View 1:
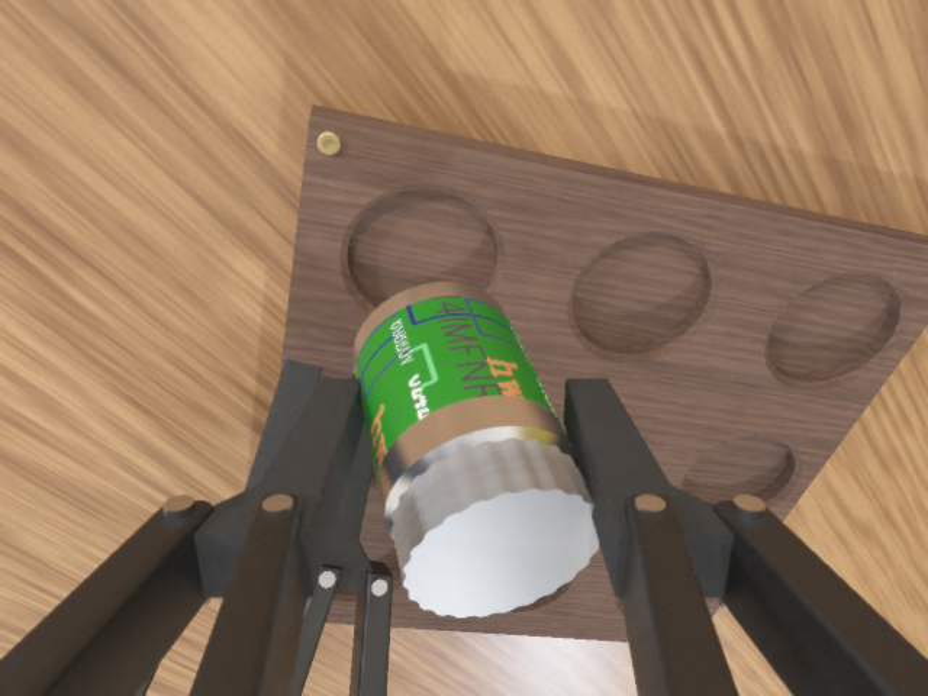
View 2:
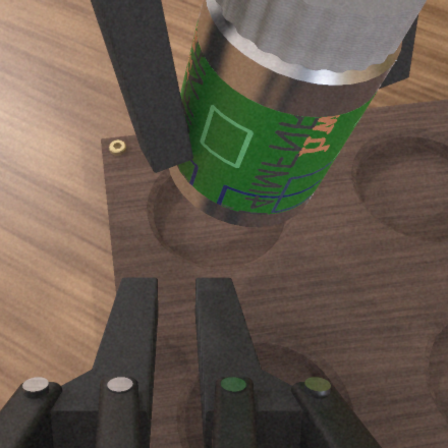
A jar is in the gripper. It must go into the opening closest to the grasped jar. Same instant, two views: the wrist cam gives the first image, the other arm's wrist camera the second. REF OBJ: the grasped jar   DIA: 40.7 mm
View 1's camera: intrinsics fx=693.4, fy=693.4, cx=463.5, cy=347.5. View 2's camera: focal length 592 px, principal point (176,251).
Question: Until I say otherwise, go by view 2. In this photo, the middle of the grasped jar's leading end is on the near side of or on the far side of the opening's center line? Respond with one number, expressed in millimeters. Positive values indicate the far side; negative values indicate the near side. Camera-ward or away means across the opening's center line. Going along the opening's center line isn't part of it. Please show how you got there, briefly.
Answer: View 2: leading end at (240,168), opening at (219,206)
View 1: leading end at (432,344), opening at (423,262)
Let g be the gap along the axis, d the offset away from view 2's camera, and s the offset to the right in view 2
s ≈ 4.8 mm
In view 2 it looks 10.8 mm out along the axis: 0.58 g + 0.81 d - 0.02 s = 10.8
In view 1 it looks 20.8 mm out along the axis: 0.48 g - 0.75 d + 0.45 s = 20.8
Solving: g = 28.2 mm, d = -6.8 mm
Answer: -6.8
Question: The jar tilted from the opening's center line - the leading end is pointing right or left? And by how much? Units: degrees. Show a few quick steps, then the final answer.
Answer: Leading end at (240,168)
50 mm back along its center line: (305,11)
If it were straight, that would be at (260,7)
The difference has a component of 45.6 px right
At about 5.07 px/mm, that's 45.6 / 5.07 = 9.0 mm
Its tail end leans asin(9.0 / 50) = 10° that way, so its leading end points left
Answer: 10° left
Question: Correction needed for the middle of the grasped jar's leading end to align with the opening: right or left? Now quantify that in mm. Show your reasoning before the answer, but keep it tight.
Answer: Leading end at (240,168), opening at (219,206)
Gap along the axis ≈ 28.2 mm
Pushed straight in, it lands at (232,225)
Its miss has a component of 15.1 px right
Scale that way ≈ 3.19 px/mm
Offset = 15.1 / 3.19 = 4.7 mm
Answer: 4.7 mm left
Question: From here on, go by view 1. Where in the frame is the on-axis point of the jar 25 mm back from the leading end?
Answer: (455,412)
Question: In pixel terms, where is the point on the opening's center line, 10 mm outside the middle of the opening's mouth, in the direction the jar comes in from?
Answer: (424,280)
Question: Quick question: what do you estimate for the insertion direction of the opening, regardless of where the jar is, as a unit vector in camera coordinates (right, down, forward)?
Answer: [-0.08, -0.58, 0.81]
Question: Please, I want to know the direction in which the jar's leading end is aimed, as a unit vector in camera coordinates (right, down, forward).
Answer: [-0.25, -0.62, 0.74]
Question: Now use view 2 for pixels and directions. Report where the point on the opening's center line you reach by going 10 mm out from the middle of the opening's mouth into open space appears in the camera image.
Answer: (221,187)
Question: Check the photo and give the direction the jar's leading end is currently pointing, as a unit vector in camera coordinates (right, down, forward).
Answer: [-0.17, 0.50, 0.85]
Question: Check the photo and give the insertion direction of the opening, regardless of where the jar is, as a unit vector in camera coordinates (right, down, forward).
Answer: [0.01, 0.52, 0.86]
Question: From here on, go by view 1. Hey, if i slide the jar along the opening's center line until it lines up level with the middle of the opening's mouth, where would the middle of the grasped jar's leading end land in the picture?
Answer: (427,288)
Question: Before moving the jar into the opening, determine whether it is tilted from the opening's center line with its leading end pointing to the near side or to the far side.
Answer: Near side
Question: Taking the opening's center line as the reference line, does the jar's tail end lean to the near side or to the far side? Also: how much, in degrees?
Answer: 4° to the far side
